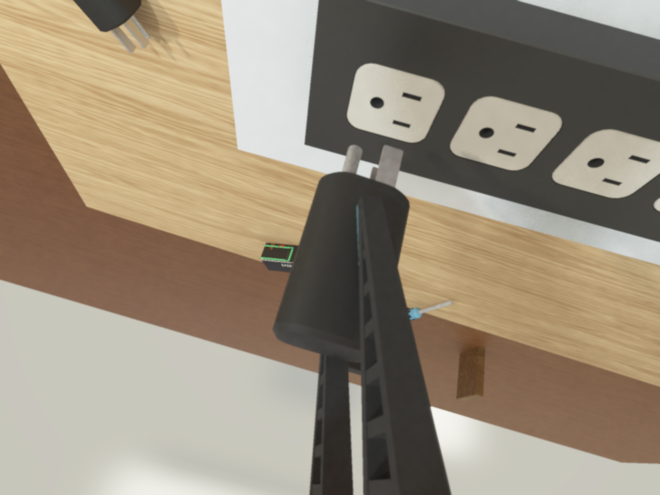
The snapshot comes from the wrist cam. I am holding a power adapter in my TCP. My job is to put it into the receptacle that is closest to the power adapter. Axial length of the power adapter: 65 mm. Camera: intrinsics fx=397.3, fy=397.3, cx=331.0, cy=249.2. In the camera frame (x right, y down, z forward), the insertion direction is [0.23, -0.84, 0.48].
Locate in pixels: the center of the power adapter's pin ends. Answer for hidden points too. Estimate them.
[372, 154]

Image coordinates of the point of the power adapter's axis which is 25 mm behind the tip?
[355, 219]

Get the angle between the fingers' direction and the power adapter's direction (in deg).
16

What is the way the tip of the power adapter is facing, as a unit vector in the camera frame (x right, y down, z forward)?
[0.25, -0.89, 0.39]

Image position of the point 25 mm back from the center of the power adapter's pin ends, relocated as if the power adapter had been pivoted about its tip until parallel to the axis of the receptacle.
[357, 215]

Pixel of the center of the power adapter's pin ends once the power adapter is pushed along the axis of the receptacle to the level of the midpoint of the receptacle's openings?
[384, 104]

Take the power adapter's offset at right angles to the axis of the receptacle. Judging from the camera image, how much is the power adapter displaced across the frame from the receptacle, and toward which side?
3.0 mm toward the left

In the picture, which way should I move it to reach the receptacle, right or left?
right

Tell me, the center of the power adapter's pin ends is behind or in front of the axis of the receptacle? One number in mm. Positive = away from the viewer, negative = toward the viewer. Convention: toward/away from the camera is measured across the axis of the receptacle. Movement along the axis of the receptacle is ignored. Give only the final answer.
-0.3

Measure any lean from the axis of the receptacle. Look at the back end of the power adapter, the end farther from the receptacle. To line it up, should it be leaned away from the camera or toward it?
Toward it

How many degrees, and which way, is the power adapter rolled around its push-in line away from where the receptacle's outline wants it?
5° clockwise.

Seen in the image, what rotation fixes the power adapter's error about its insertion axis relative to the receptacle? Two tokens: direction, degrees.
anticlockwise 5
